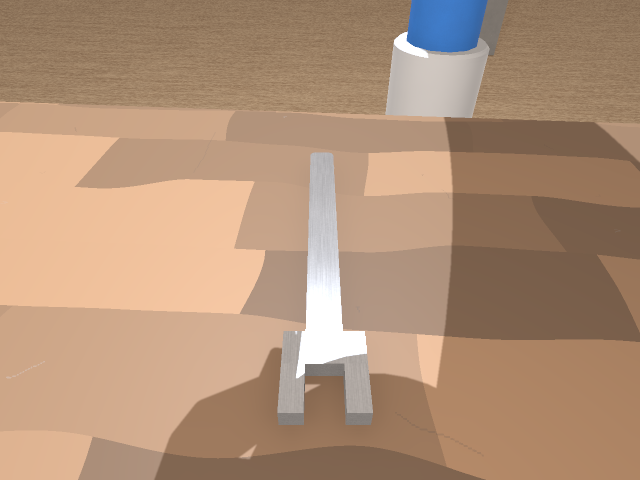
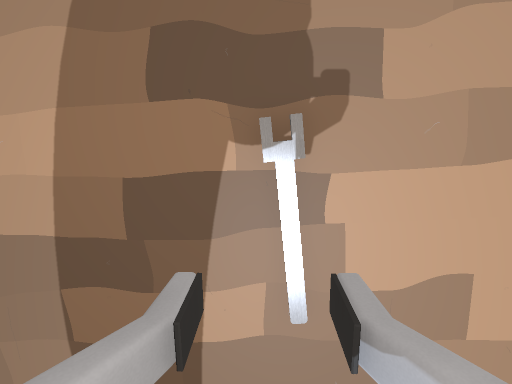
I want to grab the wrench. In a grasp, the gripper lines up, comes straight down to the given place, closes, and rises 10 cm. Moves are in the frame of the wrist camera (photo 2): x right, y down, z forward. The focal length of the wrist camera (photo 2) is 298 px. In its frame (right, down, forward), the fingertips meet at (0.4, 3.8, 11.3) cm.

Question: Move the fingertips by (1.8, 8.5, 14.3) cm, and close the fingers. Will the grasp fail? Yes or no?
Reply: Yes

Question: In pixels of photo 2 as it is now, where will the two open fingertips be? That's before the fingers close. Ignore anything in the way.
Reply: (252, 334) and (308, 334)

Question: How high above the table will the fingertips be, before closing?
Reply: 0.3 cm
